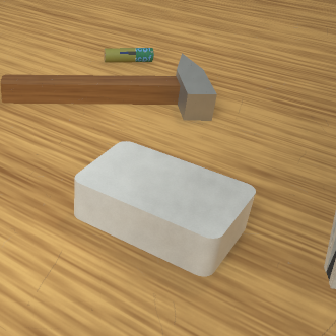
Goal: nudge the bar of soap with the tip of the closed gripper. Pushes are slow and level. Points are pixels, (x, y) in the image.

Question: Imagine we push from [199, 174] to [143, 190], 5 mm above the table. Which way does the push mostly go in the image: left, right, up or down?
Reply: left

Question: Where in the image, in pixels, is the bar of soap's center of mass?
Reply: [160, 201]

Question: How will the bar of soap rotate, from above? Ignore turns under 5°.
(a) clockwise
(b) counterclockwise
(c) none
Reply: b
